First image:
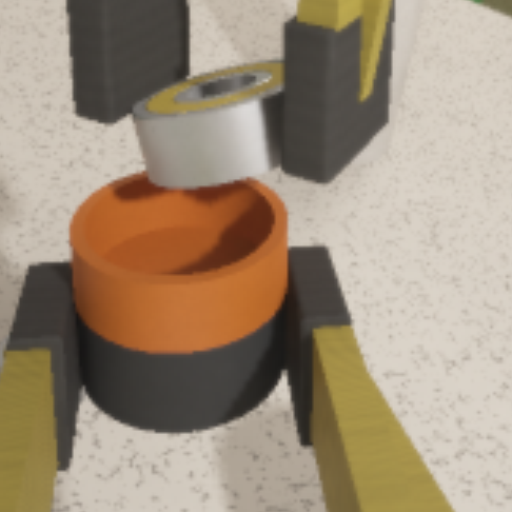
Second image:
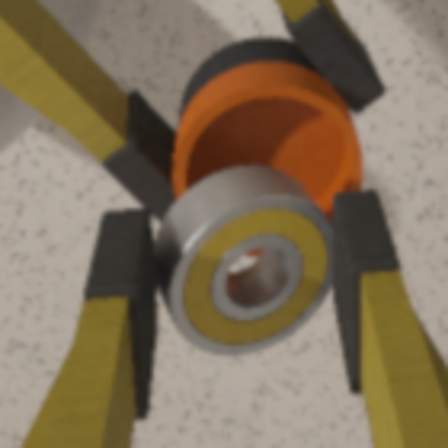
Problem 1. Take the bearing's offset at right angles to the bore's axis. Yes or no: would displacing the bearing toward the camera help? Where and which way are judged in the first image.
Yes

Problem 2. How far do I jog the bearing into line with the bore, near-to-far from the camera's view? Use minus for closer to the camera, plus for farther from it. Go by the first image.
-2.3 mm

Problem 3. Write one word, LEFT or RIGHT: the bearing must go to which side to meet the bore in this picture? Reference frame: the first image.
LEFT

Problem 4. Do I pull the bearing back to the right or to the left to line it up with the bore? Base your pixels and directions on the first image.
left

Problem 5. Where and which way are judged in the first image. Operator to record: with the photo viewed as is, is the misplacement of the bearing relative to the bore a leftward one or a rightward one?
Rightward

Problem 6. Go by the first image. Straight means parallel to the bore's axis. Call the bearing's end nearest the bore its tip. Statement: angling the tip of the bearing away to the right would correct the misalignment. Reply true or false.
false

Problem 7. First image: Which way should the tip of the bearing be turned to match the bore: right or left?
Left

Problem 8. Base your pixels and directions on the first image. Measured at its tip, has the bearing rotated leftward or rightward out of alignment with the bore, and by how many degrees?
Rightward, 13°

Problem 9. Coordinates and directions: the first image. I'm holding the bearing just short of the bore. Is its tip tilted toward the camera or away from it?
Toward the camera.
